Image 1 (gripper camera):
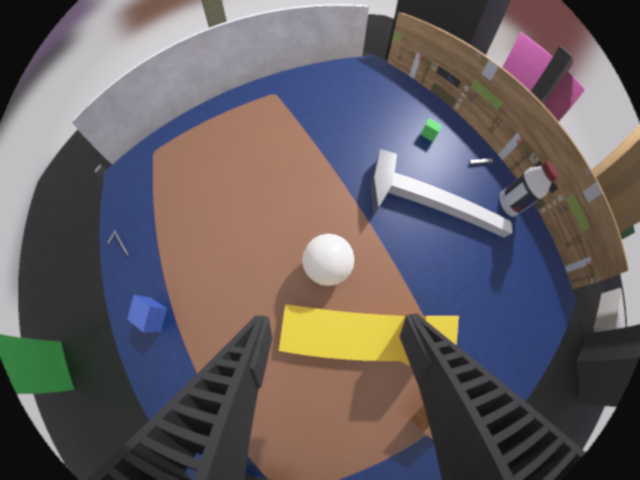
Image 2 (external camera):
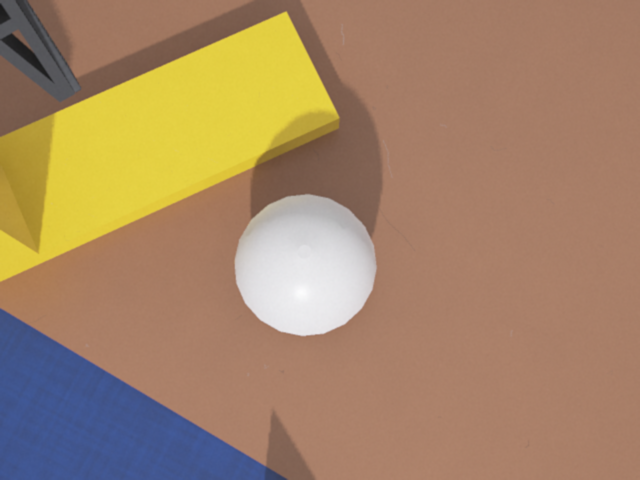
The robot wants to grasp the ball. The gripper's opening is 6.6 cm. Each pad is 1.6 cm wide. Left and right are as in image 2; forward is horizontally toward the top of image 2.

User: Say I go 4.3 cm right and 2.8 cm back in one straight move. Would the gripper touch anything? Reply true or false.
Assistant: false
